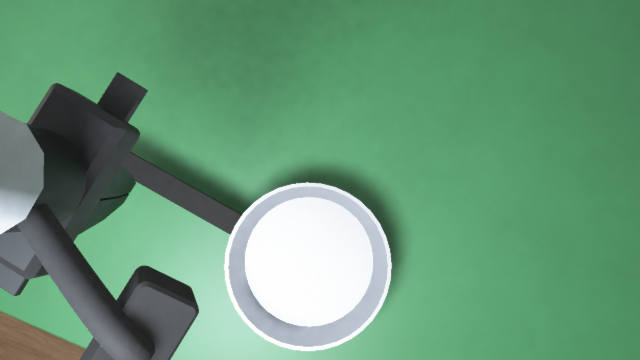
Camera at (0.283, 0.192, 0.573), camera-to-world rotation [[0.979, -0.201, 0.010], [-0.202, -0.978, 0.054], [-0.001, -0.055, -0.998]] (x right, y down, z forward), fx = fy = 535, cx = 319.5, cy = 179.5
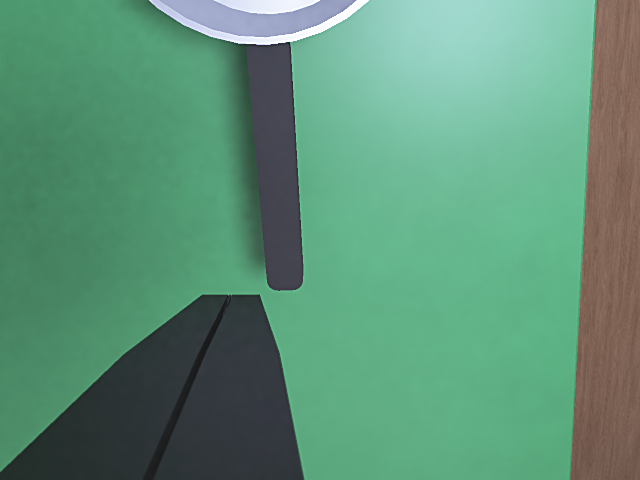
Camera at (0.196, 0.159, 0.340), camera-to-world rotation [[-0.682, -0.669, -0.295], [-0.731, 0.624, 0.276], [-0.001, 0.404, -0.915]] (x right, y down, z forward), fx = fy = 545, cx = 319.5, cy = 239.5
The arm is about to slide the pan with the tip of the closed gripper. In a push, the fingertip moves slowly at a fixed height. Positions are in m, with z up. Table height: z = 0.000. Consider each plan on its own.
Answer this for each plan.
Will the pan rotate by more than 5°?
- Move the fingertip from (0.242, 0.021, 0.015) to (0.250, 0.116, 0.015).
No.
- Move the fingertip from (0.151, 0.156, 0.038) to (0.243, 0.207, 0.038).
Yes.
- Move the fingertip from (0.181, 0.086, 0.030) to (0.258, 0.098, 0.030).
Yes.
